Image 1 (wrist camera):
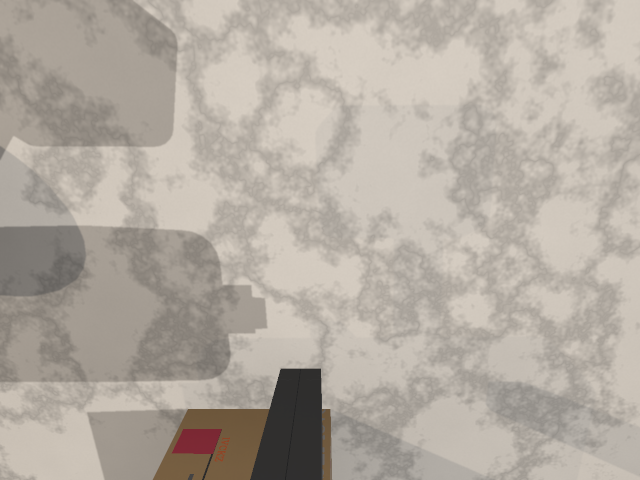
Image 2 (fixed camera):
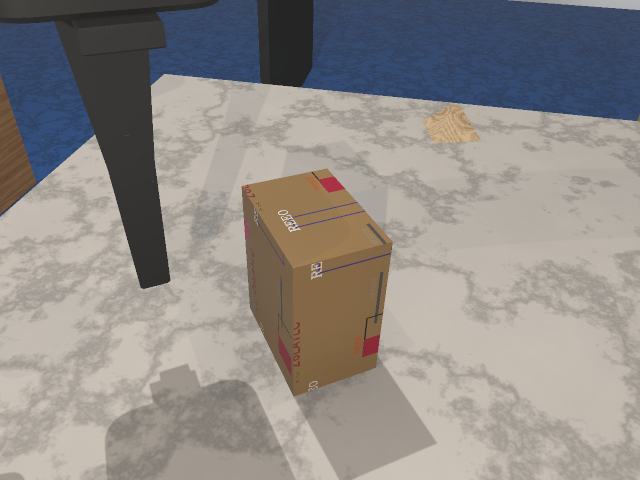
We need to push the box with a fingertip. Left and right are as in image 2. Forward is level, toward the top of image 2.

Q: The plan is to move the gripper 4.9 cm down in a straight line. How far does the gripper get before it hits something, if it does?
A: About 4.2 cm
